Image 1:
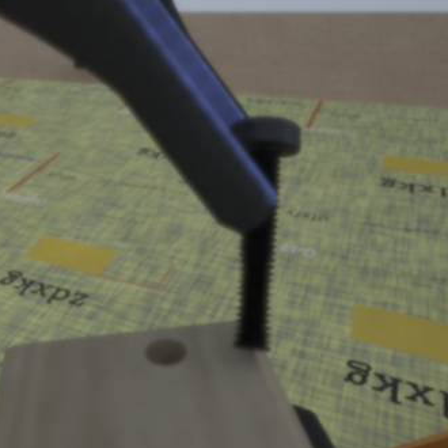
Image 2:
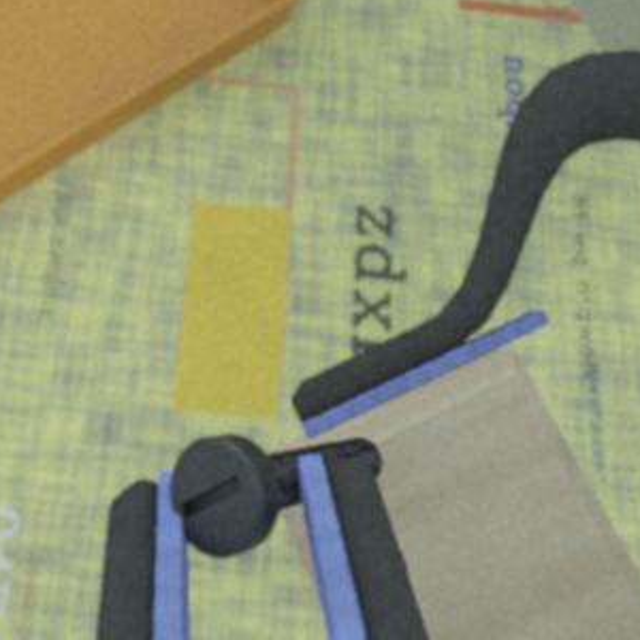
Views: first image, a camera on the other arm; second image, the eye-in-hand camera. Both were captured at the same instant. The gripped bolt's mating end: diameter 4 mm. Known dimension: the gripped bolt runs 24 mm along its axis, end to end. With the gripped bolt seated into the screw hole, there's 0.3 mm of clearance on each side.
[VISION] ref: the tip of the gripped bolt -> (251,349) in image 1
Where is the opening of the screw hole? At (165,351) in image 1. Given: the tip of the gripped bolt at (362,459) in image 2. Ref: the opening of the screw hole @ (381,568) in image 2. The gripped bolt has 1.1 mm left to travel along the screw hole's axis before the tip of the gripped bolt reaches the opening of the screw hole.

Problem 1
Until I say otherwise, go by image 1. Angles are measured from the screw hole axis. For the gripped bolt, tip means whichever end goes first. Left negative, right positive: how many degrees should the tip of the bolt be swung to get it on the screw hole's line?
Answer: 6°
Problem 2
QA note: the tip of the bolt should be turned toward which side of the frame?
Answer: Right
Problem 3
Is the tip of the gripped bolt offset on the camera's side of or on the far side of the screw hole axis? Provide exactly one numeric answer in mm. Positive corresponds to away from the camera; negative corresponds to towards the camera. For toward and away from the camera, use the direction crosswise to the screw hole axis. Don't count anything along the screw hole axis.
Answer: -0.9
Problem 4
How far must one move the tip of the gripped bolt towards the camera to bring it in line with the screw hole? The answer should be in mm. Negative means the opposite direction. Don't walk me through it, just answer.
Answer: -0.9
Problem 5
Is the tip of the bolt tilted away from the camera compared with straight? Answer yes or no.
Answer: no
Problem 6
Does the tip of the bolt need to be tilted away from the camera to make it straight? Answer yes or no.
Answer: yes
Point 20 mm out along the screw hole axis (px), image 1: (152,177)
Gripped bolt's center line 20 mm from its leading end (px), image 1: (262,159)
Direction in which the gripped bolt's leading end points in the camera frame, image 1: [-0.09, 0.99, -0.13]
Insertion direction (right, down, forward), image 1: [0.10, 0.91, 0.40]
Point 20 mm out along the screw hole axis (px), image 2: (436,634)
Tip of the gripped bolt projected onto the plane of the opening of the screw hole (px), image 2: (361,458)
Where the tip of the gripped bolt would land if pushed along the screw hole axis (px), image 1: (251,357)
